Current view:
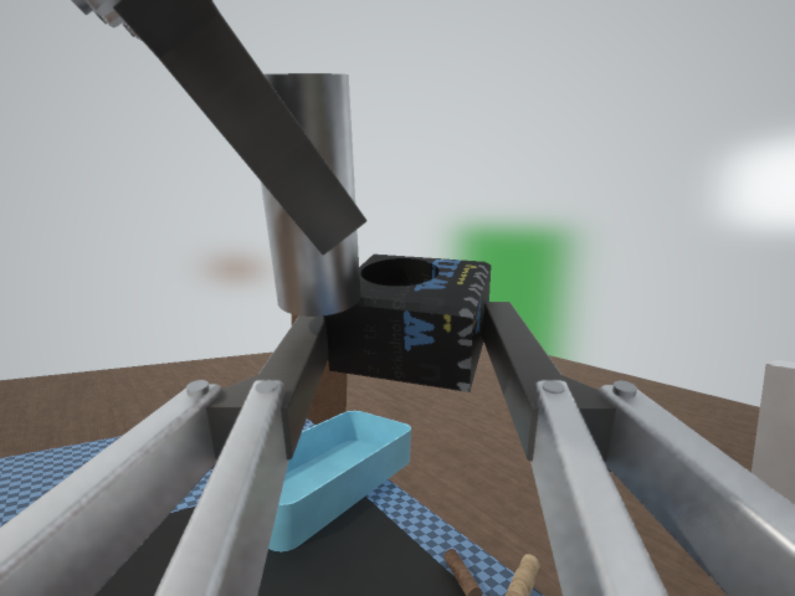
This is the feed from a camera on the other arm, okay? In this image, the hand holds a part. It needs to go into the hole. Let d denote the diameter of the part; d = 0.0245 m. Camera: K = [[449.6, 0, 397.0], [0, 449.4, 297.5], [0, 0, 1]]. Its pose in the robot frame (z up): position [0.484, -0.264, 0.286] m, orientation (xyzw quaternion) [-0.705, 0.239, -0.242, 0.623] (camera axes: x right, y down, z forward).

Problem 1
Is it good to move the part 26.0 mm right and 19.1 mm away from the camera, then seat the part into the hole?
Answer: Yes. It's already straight, so go ahead.

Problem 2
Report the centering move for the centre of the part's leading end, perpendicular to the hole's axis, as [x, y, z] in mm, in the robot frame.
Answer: [31.1, 0.5, 8.4]

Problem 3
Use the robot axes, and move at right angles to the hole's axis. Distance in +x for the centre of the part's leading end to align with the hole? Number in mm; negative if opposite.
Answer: 31.1

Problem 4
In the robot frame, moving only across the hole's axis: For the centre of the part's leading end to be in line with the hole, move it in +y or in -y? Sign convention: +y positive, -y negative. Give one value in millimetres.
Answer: 0.5

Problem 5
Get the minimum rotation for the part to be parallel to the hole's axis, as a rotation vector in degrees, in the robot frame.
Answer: [-1, 0, 0]
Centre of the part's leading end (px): [319, 297]
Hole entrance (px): [399, 271]
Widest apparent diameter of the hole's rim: 78 px
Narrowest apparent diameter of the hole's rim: 28 px
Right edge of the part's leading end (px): [360, 295]
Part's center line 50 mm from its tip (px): [302, 116]
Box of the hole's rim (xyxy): [360, 258, 439, 286]
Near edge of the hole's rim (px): [404, 286]
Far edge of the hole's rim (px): [396, 258]
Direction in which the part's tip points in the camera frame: [0.02, 0.91, 0.42]

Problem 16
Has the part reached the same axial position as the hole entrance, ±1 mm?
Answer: Yes
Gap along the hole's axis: 0.5 mm
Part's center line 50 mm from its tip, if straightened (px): [299, 116]
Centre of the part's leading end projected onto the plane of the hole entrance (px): [319, 299]
